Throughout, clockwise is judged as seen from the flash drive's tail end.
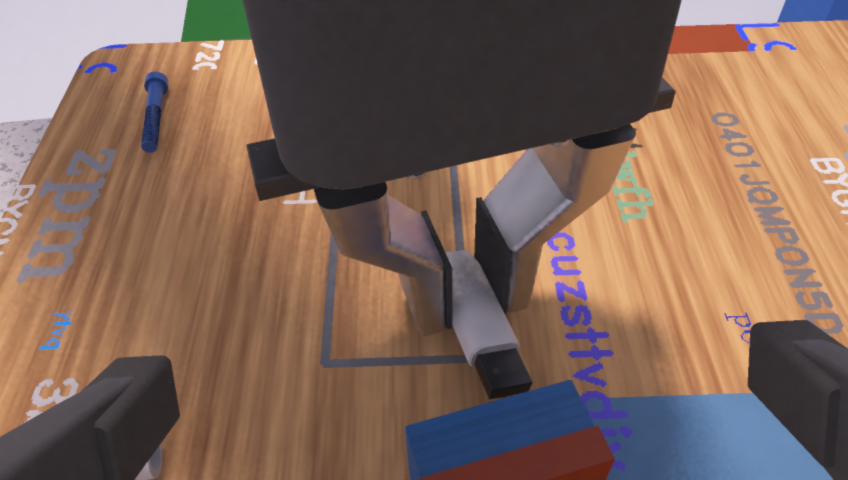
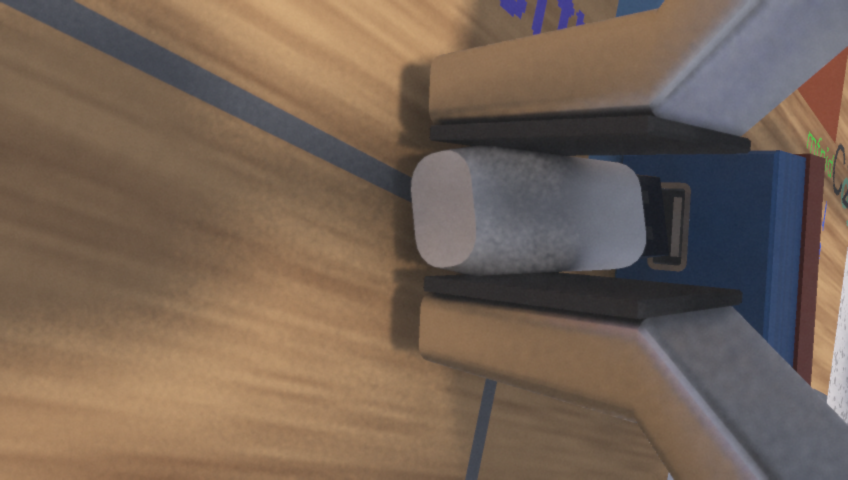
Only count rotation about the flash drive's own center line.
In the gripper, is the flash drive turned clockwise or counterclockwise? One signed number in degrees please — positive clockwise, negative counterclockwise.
-10
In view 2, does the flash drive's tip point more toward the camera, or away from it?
Away
